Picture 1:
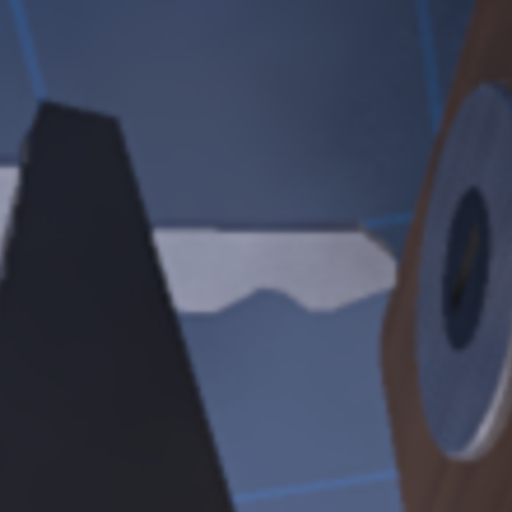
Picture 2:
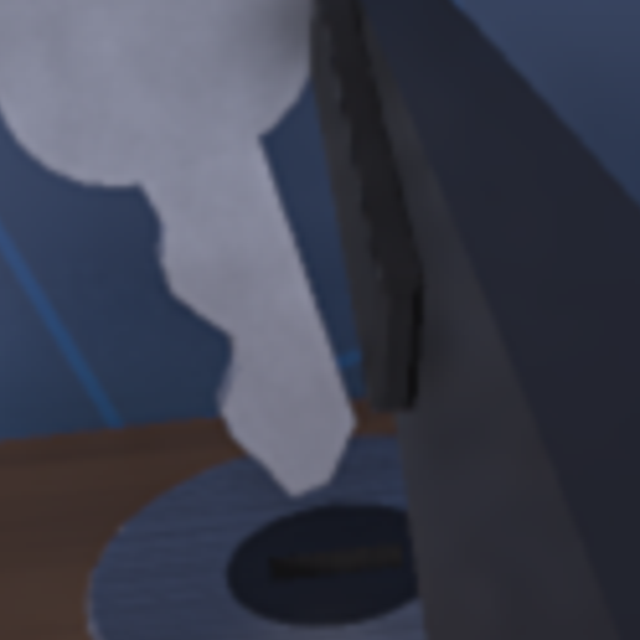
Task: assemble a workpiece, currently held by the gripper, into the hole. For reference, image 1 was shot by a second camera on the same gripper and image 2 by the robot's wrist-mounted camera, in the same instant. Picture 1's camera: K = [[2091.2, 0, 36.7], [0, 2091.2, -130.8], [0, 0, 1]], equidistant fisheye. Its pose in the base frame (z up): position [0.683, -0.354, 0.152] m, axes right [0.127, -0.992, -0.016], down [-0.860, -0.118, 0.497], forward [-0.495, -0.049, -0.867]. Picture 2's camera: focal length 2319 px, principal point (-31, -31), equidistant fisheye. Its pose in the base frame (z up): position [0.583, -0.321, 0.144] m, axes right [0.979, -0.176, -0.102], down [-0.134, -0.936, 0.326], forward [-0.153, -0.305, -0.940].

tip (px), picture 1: (395, 268)
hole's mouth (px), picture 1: (465, 269)
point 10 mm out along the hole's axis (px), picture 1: (345, 258)
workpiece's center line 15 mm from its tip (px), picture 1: (209, 267)
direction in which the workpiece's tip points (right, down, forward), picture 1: [0.99, 0.00, -0.12]
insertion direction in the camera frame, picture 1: [0.99, 0.12, 0.05]
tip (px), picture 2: (307, 482)
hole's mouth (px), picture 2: (335, 563)
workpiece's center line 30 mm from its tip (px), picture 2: (144, 21)
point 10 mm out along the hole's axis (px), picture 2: (317, 422)
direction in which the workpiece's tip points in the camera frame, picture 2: [0.34, 0.92, 0.19]
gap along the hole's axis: 6 mm
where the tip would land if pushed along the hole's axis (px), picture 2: (317, 558)
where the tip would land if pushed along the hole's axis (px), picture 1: (461, 273)
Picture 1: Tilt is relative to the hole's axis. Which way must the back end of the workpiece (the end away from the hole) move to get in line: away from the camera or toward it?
Toward it
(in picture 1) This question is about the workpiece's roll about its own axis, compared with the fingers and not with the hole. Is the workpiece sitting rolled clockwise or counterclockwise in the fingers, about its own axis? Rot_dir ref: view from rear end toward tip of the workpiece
counterclockwise
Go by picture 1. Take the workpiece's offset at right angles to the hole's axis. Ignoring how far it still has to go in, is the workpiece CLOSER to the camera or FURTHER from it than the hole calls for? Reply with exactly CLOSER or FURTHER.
FURTHER
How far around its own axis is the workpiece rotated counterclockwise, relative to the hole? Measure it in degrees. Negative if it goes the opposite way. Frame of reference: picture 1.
12.8
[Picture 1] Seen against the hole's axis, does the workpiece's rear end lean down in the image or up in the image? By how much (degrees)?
down, 5.1 degrees
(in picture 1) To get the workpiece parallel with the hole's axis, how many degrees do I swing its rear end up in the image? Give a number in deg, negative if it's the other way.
5.1
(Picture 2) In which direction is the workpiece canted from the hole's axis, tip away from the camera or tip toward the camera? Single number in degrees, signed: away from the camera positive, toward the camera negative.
-5.2
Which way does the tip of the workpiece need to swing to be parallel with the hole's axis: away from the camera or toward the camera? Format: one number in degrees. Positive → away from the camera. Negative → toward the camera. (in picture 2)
5.2
